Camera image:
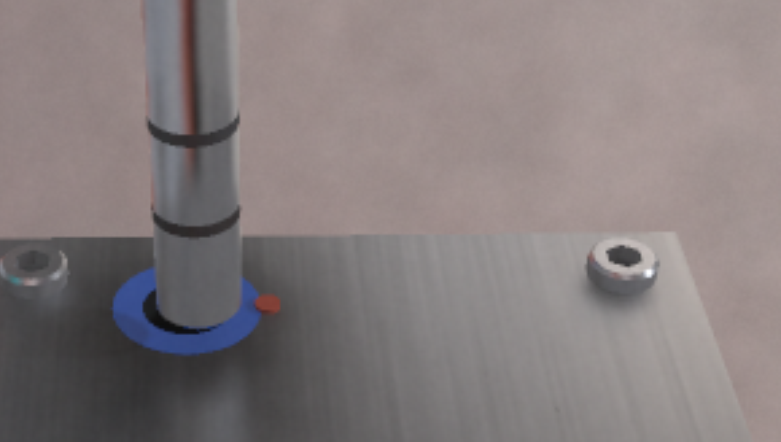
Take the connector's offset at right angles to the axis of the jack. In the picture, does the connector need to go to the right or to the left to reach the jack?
It needs to go to the left.
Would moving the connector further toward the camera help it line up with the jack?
No
